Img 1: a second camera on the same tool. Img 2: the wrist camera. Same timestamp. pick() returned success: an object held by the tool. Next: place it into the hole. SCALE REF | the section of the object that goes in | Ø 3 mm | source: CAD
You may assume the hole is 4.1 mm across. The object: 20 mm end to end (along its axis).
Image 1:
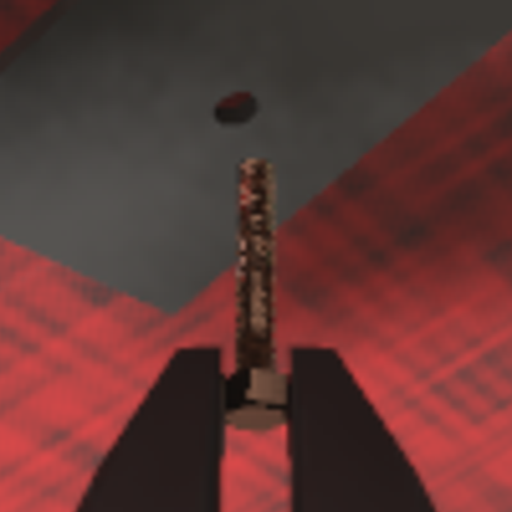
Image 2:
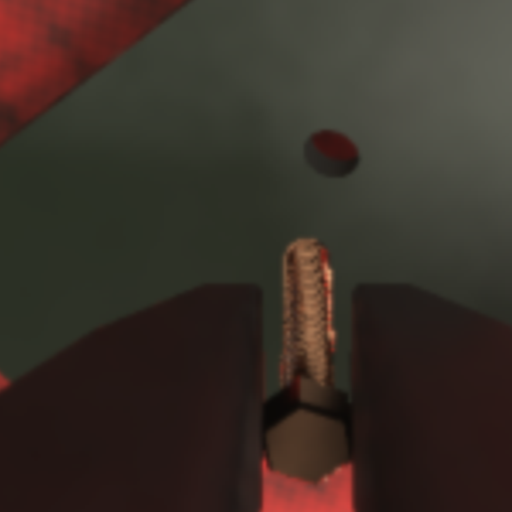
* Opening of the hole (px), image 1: (236, 109)
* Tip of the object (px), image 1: (255, 166)
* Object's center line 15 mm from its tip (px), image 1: (255, 354)
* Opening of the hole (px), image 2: (331, 154)
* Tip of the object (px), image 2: (307, 257)
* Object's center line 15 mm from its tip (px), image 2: (307, 394)
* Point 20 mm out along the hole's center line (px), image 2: (253, 351)
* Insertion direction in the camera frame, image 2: [0.24, -0.47, 0.85]
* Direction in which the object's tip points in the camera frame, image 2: [0.00, -0.32, 0.95]
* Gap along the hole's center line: 9 mm
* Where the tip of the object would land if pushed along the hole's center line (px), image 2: (335, 181)
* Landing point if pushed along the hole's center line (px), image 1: (232, 91)
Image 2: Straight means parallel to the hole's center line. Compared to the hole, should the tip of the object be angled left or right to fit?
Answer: Right.
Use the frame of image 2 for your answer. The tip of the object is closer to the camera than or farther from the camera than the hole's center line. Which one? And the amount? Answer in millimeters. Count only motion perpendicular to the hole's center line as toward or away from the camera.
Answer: Farther, 2 mm
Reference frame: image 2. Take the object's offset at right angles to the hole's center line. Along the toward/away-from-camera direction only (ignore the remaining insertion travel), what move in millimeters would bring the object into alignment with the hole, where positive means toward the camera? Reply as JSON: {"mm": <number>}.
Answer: {"mm": 2}
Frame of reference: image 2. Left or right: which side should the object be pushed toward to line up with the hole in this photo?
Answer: left
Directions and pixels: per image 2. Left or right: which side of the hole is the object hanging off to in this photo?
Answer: right
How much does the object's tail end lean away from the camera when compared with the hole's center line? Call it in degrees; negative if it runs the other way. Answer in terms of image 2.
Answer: -14
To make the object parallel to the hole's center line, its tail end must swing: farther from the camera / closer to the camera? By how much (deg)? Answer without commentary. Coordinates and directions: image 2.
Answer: Farther, 14 degrees
